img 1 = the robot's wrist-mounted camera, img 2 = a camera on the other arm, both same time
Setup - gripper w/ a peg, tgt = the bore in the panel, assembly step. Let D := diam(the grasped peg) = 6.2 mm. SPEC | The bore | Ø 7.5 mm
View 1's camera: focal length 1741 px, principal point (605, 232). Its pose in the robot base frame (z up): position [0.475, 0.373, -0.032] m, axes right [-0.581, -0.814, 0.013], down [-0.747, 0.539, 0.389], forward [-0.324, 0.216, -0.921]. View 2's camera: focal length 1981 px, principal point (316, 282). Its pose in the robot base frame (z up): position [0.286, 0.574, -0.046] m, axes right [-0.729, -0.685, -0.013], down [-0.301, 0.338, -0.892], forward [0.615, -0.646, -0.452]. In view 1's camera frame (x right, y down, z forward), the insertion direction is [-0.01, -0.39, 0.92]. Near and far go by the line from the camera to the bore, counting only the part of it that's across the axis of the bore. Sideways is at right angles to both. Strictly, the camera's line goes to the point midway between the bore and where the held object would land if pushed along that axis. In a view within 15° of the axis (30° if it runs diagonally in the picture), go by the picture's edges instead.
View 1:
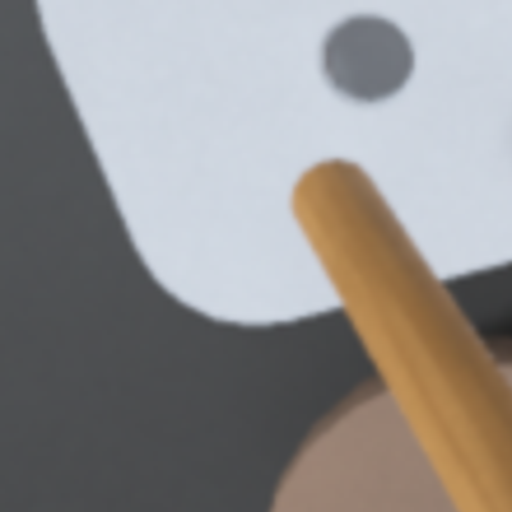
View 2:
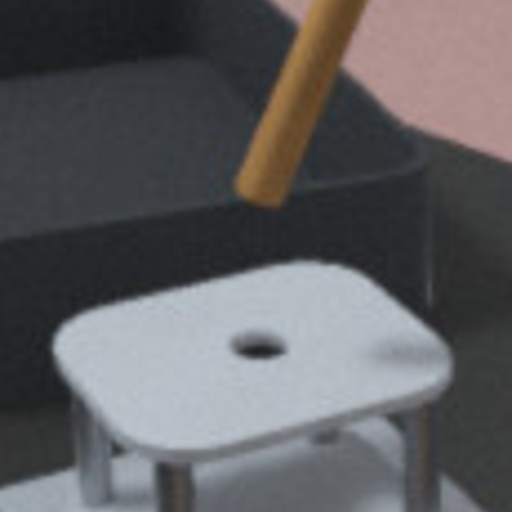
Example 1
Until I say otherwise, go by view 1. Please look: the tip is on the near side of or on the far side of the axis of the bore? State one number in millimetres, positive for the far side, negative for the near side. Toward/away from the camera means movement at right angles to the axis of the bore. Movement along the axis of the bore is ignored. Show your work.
View 1: tip at (332, 198), bore at (369, 60)
View 2: tip at (258, 193), bore at (260, 343)
Let g be the gap along the axis, d the offset away from view 1's camera, and s the offset to the right in view 1
s ≈ 1.0 mm
In view 1 it looks 10.1 mm out along the axis: 0.32 g + 0.95 d - 0.01 s = 10.1
In view 2 it looks 18.8 mm out along the axis: 0.88 g - 0.47 d - 0.11 s = 18.8
Solving: g = 23.0 mm, d = 2.9 mm
Answer: 2.9

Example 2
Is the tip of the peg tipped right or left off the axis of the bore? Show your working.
Tip at (332, 198)
30 mm back along its center line: (467, 417)
If it were straight, that would be at (263, 396)
The difference has a component of 201.0 px right
At about 17.58 px/mm, that's 201.0 / 17.58 = 11.4 mm
Its back end leans asin(11.4 / 30) = 22° that way, so its tip points left
Answer: left
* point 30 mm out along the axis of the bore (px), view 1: (319, 193)
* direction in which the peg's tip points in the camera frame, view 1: [-0.39, -0.44, 0.81]
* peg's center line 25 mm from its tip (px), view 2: (333, 17)
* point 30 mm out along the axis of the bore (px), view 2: (254, 132)
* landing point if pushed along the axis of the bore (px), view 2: (263, 355)
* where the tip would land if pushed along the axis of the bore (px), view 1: (368, 96)
